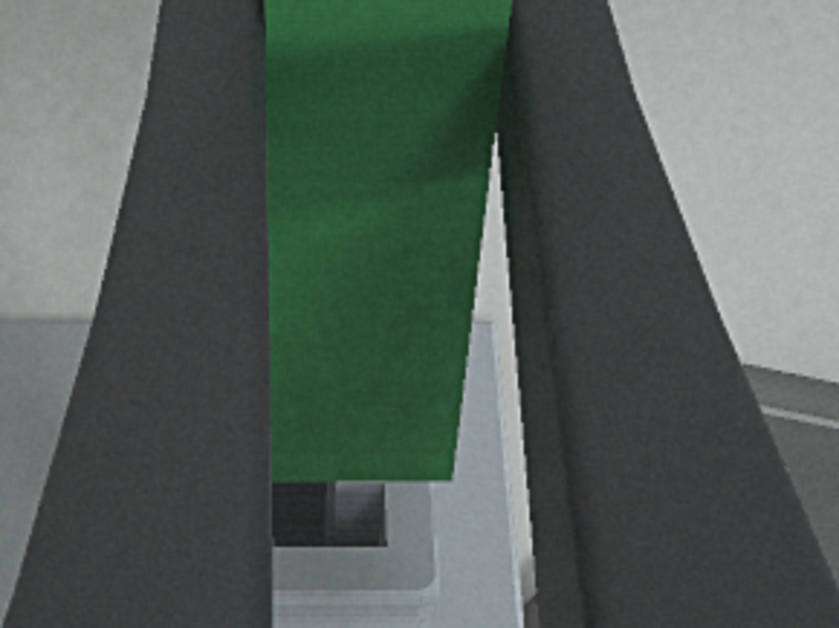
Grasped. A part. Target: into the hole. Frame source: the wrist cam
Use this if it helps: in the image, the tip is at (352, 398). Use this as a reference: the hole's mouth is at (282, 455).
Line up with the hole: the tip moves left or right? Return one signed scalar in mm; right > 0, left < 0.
-5
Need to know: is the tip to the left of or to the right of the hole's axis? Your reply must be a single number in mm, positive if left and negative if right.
-5
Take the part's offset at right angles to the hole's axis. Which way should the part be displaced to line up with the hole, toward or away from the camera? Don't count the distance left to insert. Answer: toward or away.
away
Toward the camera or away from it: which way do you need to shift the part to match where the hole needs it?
Away
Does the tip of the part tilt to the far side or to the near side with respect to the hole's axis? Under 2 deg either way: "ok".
ok
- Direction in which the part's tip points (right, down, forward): [0.00, 0.70, 0.72]
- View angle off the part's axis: 32 deg
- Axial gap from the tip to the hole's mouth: 10 mm
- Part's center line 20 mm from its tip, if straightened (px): (362, 244)
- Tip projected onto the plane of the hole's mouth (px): (348, 468)
